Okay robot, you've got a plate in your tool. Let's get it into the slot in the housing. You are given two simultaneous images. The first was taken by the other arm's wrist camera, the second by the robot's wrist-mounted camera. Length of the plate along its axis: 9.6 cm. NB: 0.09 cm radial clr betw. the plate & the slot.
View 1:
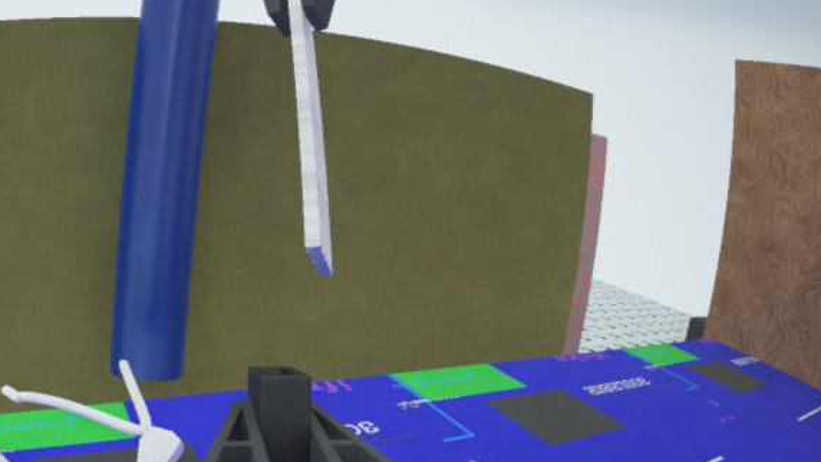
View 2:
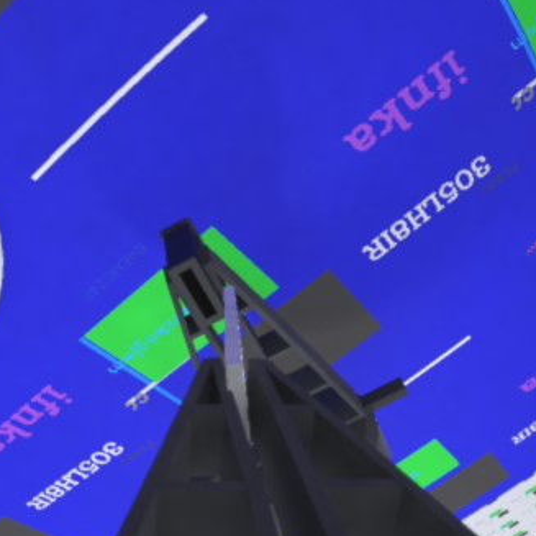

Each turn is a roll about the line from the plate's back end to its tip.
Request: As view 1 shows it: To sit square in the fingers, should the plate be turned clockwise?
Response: No
